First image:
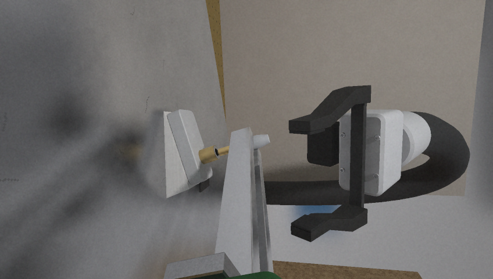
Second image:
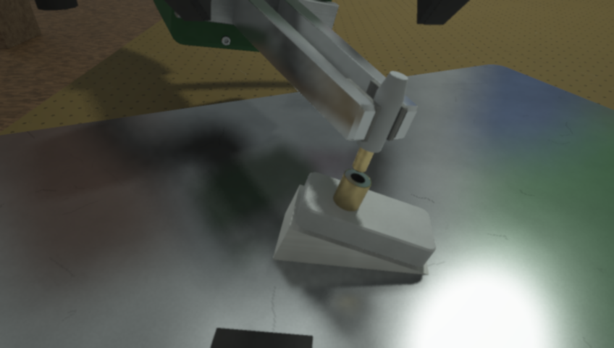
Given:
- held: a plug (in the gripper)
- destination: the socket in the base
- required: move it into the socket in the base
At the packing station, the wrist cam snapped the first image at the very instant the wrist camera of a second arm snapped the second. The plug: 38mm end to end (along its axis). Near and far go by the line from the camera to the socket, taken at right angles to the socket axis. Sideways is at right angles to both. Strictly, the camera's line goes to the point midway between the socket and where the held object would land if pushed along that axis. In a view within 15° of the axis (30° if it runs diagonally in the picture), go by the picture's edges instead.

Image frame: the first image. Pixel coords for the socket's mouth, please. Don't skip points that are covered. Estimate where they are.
[216, 152]
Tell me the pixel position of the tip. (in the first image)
[218, 152]
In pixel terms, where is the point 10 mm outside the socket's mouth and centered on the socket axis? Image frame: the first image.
[229, 148]
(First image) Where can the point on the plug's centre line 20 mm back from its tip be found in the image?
[244, 145]
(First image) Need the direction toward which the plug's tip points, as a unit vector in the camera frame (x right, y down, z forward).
[-0.94, 0.27, 0.20]
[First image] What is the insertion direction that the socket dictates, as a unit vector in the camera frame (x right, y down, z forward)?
[-0.93, 0.31, 0.20]
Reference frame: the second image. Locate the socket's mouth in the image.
[357, 178]
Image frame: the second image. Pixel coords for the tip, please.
[358, 169]
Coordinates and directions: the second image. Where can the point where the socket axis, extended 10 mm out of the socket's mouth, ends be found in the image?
[368, 156]
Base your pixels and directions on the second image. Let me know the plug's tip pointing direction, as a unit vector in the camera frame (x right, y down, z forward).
[-0.27, 0.77, 0.58]
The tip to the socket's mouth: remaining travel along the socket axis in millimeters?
2.1 mm
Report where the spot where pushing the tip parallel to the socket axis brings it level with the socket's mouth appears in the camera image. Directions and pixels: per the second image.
[356, 173]
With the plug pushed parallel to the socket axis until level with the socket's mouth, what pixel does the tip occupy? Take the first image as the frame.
[215, 153]
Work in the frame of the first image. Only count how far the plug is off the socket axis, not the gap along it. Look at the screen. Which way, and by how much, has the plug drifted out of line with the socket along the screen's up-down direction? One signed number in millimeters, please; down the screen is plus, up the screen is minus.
+0.7 mm
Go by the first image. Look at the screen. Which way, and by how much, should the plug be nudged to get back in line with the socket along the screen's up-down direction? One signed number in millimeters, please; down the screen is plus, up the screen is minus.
-0.7 mm
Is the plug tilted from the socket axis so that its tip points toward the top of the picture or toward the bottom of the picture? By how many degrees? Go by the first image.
Up, 2°
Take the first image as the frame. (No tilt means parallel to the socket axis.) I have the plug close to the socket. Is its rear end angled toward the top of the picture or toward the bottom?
Bottom
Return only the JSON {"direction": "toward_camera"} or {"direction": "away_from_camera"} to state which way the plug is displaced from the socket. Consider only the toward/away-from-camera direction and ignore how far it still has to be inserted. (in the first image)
{"direction": "toward_camera"}
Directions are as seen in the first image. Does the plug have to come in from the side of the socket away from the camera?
No
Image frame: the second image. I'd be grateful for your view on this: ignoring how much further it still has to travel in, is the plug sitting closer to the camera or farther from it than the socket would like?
farther
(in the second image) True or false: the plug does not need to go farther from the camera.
True
